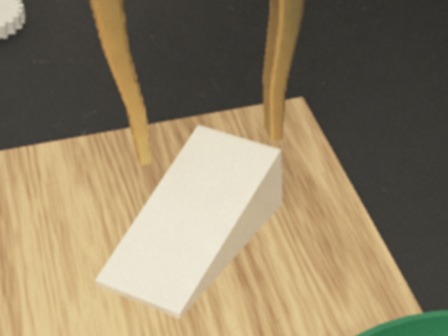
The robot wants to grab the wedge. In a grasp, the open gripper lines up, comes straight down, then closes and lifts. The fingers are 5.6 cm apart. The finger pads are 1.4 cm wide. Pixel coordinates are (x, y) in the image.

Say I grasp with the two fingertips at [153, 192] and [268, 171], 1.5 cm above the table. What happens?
A finger hits the wedge on the way in.
